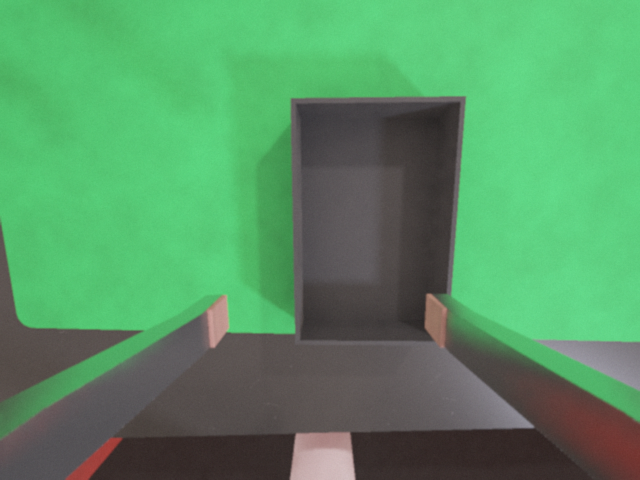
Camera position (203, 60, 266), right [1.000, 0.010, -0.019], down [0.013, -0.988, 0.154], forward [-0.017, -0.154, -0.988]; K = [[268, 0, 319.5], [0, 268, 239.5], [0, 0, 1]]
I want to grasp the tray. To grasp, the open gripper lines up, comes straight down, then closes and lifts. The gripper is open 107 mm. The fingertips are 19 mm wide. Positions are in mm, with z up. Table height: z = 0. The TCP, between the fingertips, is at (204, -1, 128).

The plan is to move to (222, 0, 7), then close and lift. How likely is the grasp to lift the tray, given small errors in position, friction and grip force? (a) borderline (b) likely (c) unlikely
b

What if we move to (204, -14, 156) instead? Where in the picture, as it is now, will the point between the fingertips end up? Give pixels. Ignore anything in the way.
(325, 366)

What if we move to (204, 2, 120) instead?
(326, 301)
